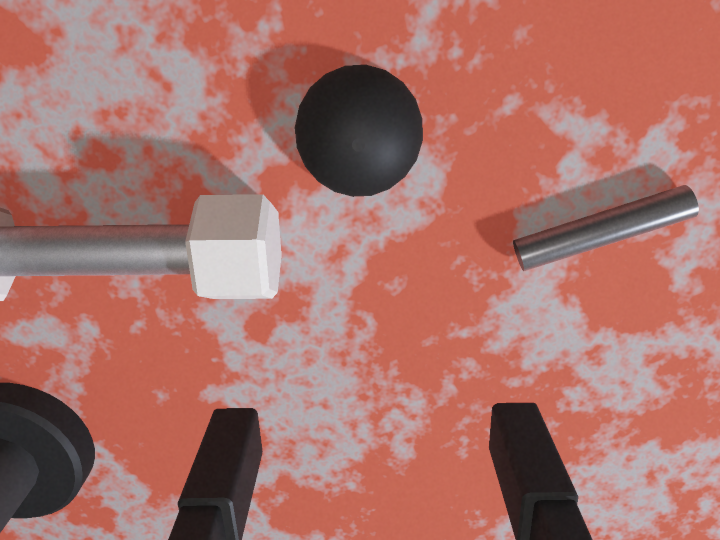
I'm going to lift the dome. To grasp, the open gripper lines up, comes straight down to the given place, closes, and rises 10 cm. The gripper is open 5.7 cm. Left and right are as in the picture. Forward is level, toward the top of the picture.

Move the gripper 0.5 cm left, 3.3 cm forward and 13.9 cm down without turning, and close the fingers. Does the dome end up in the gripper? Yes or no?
No

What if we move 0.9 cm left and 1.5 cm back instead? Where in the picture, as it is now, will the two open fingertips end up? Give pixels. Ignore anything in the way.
[230, 477] and [449, 474]

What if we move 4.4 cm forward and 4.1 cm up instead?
[191, 379] and [576, 371]

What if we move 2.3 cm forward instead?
[253, 352] and [499, 347]

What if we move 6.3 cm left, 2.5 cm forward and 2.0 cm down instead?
[30, 305] and [244, 300]

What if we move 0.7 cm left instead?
[234, 431] and [463, 426]

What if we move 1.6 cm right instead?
[325, 431] and [555, 427]

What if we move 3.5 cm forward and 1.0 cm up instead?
[239, 328] and [516, 322]

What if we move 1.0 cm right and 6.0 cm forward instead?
[287, 198] and [567, 190]
